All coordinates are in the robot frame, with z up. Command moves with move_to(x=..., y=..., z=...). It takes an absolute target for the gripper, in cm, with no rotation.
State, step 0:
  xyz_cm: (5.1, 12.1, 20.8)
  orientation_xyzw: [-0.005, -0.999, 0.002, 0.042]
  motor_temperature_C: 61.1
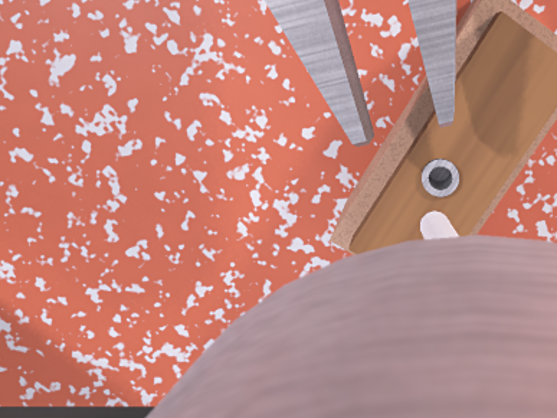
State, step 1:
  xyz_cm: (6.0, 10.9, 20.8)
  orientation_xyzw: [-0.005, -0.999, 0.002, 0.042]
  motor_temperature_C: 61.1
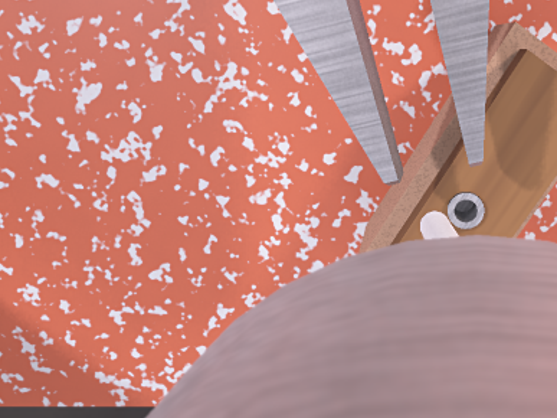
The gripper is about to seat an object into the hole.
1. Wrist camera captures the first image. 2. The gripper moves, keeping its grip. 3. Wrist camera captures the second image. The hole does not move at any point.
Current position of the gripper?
(6.0, 10.9, 20.8)
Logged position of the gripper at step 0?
(5.1, 12.1, 20.8)
